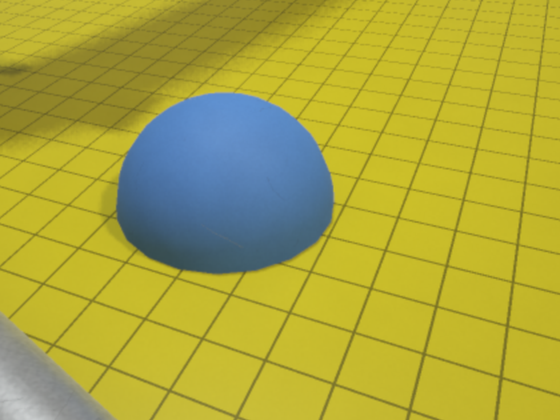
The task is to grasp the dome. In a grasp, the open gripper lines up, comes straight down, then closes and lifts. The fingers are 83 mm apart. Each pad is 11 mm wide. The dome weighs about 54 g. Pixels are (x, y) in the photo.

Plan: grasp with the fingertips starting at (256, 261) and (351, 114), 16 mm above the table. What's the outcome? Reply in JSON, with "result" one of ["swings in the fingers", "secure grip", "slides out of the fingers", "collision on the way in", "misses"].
{"result": "slides out of the fingers"}
